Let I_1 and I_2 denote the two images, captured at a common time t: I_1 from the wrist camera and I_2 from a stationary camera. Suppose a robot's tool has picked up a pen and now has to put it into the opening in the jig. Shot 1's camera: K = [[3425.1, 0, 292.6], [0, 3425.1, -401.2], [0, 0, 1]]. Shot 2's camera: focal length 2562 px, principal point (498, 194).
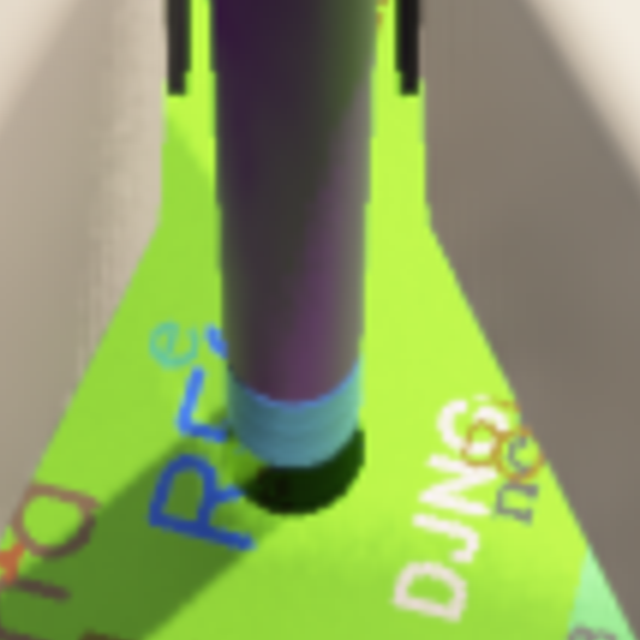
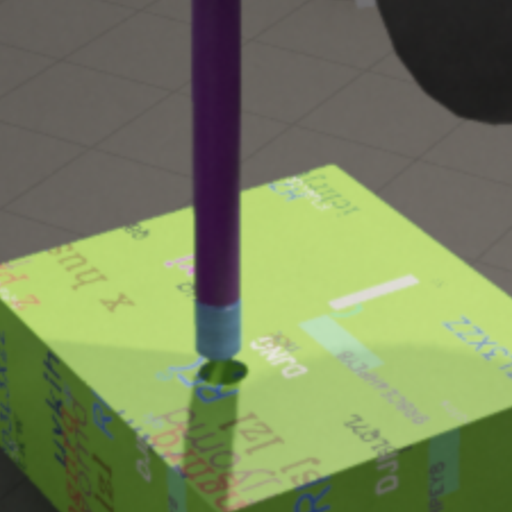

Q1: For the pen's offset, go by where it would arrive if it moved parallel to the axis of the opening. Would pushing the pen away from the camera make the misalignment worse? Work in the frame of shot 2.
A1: Yes

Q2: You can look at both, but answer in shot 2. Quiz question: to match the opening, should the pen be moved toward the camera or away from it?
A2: Toward it

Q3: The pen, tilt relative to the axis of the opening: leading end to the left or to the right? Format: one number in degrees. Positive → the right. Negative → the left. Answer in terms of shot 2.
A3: -1

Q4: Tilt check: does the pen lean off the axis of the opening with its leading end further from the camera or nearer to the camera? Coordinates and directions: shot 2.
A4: Nearer

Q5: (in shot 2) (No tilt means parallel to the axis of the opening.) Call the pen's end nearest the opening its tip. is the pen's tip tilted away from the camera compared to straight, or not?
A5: no

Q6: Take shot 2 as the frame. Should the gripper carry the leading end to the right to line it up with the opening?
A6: Yes

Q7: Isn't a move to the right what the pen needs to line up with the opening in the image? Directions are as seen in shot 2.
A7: Yes
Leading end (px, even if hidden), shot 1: (293, 408)
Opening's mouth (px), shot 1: (294, 447)
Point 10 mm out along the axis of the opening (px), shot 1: (287, 386)
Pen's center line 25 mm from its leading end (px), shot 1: (293, 237)
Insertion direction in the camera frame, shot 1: [0.04, 0.56, 0.83]
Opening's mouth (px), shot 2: (223, 371)
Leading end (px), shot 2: (218, 352)
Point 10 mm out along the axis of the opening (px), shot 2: (221, 321)
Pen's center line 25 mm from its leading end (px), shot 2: (217, 222)
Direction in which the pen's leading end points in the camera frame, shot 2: [-0.05, 0.89, 0.46]
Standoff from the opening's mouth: 3 mm
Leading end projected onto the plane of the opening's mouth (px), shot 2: (218, 368)
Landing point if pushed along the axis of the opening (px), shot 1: (295, 427)
